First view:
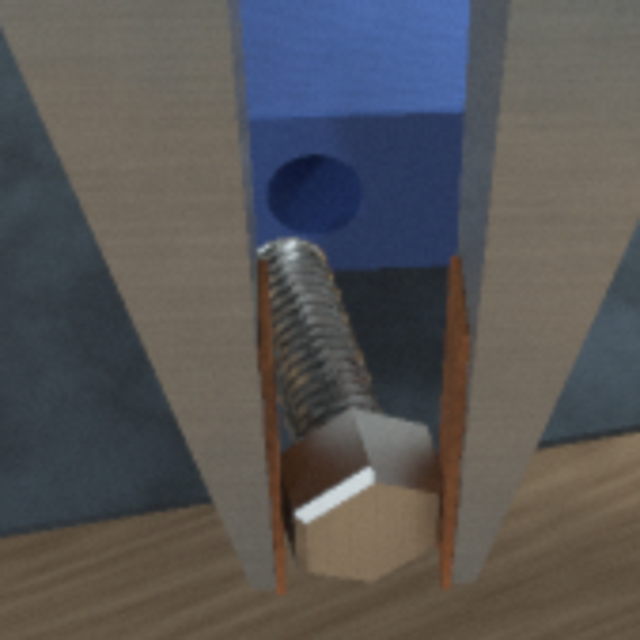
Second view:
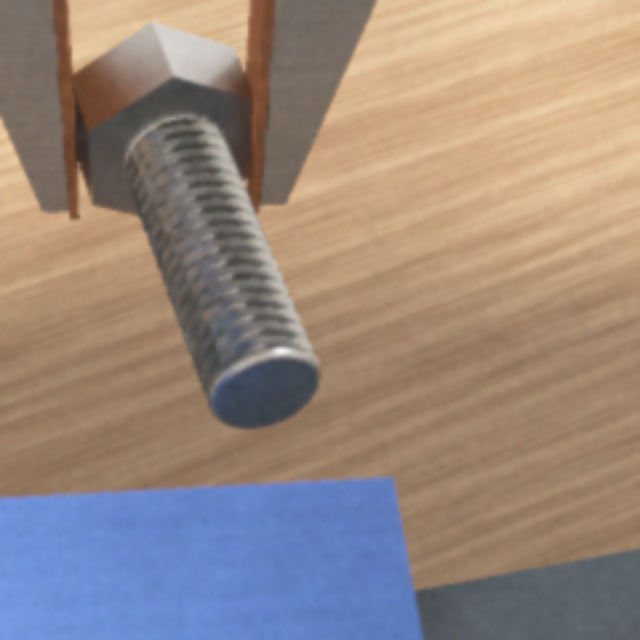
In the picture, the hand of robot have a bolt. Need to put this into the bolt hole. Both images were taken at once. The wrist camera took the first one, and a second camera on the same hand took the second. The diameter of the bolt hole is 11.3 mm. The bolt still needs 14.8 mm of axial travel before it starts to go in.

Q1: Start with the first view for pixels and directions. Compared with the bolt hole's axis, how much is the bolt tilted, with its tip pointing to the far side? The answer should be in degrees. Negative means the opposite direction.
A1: 1

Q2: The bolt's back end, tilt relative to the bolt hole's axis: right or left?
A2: Right

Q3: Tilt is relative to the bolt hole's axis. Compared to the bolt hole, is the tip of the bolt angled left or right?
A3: Left.

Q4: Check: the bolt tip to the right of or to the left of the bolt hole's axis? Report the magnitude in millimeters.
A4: Left, 4.0 mm

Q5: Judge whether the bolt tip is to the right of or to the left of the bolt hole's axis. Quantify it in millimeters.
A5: Left, 4.0 mm

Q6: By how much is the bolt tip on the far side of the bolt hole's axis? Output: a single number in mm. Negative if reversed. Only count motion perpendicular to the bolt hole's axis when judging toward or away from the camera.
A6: -3.0

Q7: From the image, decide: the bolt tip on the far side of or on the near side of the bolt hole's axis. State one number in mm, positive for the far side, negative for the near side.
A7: -3.0
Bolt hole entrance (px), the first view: [314, 195]
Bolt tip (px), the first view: [284, 272]
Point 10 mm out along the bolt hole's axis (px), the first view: [319, 259]
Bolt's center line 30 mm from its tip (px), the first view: [354, 478]
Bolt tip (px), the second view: [266, 393]
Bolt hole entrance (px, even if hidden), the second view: [231, 565]
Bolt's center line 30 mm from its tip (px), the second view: [170, 146]
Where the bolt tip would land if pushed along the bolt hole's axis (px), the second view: [285, 541]
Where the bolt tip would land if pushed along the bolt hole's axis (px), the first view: [278, 175]
